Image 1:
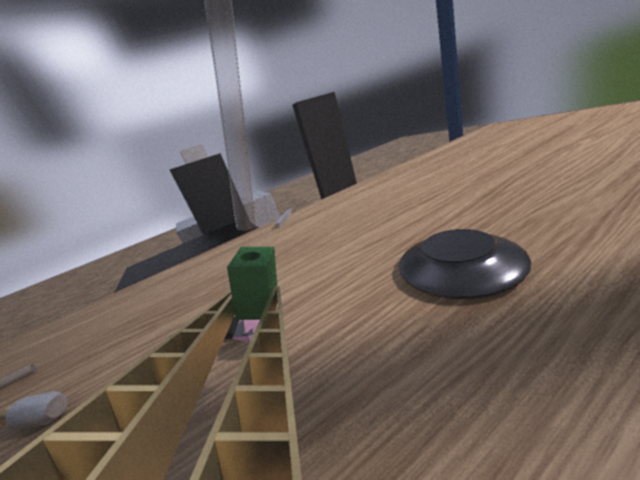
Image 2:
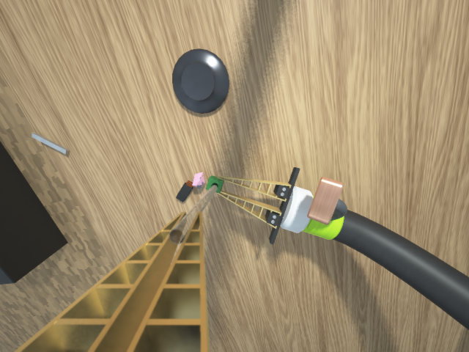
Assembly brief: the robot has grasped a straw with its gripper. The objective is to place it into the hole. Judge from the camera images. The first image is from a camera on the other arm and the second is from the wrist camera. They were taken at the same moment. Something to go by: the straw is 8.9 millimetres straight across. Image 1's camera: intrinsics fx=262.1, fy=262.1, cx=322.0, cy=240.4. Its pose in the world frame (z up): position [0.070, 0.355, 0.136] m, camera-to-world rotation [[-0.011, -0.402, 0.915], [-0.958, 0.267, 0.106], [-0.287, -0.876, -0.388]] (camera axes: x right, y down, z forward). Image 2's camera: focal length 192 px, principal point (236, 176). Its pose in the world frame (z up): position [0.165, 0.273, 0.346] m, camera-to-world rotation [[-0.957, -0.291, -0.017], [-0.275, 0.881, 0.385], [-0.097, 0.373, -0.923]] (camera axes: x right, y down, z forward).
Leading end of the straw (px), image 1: (246, 226)
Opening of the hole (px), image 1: (250, 256)
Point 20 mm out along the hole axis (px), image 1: (245, 218)
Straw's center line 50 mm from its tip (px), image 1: (231, 107)
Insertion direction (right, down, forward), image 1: [0.00, 0.92, 0.40]
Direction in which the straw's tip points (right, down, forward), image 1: [0.00, 0.92, 0.40]
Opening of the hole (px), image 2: (214, 186)
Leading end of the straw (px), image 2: (214, 188)
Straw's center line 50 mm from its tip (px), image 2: (208, 195)
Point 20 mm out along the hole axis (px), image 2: (213, 188)
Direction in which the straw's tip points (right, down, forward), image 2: [0.01, -0.11, 0.99]
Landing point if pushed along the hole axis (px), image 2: (215, 186)
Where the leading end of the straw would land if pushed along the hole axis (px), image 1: (250, 257)
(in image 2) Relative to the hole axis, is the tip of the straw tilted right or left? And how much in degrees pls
0°
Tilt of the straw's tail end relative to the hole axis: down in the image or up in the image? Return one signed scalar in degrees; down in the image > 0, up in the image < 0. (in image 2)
0
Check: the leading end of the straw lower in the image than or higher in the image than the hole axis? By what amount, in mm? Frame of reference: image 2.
Lower, 0.2 mm
